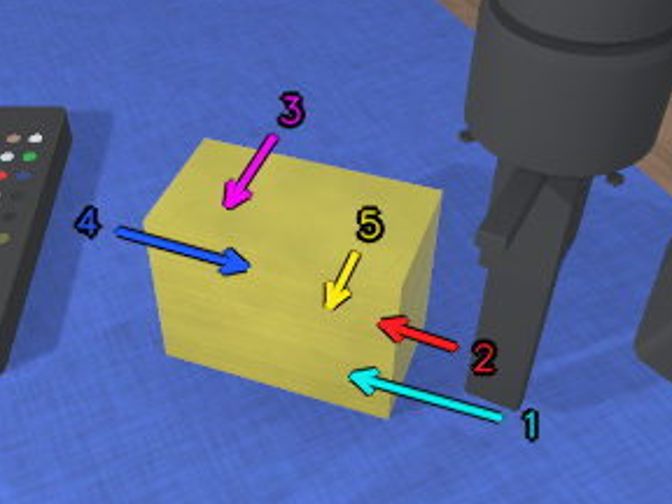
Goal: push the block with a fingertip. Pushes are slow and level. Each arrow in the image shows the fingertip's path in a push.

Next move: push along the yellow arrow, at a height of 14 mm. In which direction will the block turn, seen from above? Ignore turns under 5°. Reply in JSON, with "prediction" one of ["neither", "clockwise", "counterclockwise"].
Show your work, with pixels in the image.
The push goes from (355, 254) to (330, 305).
In the image, it goes mostly down.
The center of mass is at (295, 277). Projected to the push's height, it's at (296, 318).
The push's line passes right of the center of mass.
Pushing down, right of the center of mass, turns it clockwise.
Answer: {"prediction": "clockwise"}
